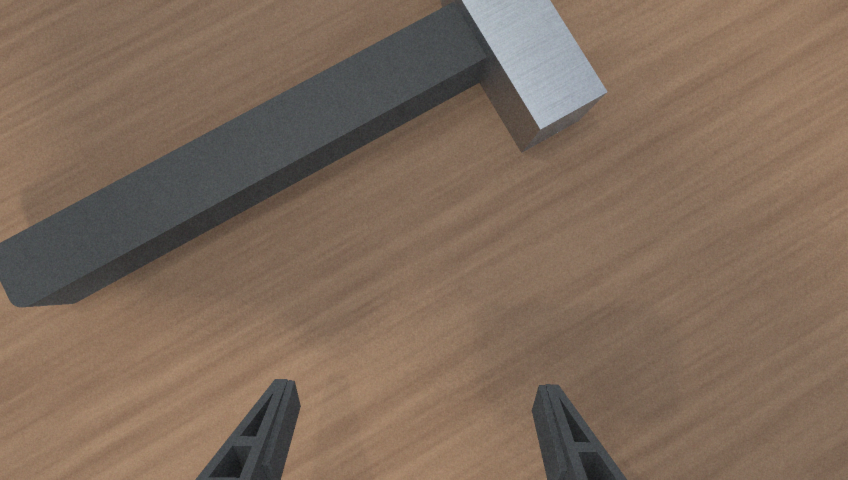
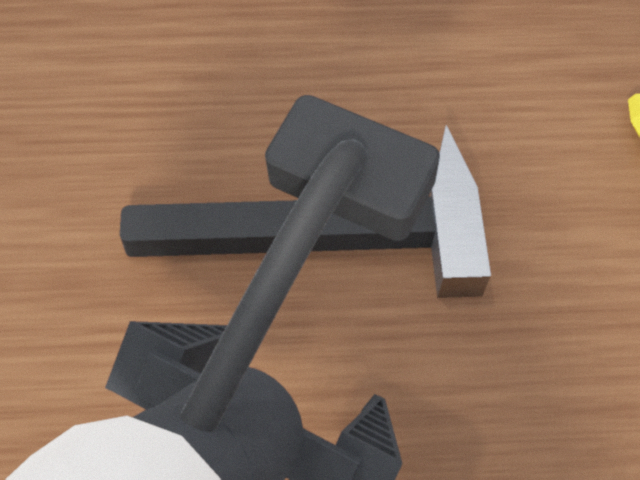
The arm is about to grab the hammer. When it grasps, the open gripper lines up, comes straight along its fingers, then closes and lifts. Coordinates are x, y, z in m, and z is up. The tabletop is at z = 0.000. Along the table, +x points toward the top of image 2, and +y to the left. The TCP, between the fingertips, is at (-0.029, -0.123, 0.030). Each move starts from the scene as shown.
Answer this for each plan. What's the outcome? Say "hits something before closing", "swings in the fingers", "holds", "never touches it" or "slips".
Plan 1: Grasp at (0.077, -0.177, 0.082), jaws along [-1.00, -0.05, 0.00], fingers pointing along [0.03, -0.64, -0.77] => never touches it
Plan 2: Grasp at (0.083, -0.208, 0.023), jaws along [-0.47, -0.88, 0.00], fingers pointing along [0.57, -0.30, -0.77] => slips
